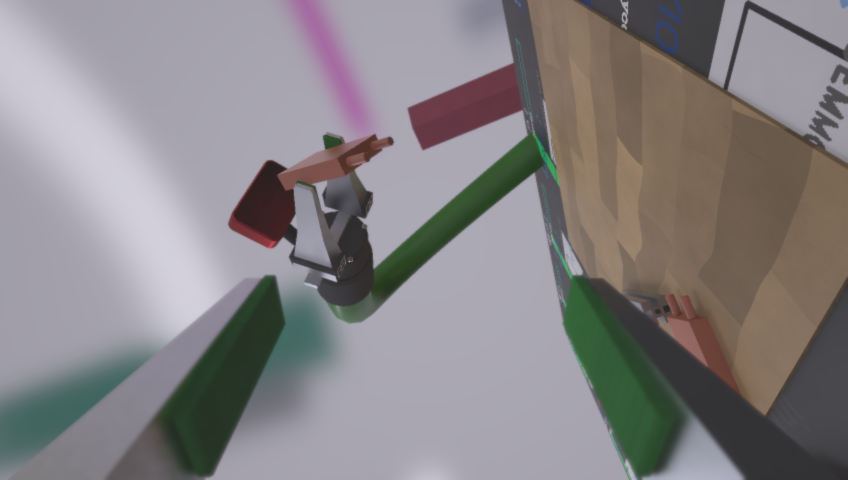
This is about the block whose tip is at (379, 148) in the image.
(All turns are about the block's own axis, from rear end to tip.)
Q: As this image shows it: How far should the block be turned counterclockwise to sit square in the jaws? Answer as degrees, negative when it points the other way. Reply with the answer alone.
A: 23
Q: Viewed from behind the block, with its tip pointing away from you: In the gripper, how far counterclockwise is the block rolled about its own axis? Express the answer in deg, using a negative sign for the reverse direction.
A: 23
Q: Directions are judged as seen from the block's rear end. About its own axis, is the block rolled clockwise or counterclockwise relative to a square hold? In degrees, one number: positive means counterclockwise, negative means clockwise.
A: 23
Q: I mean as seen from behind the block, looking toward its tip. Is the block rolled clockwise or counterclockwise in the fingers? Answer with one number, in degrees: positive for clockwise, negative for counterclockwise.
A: -23
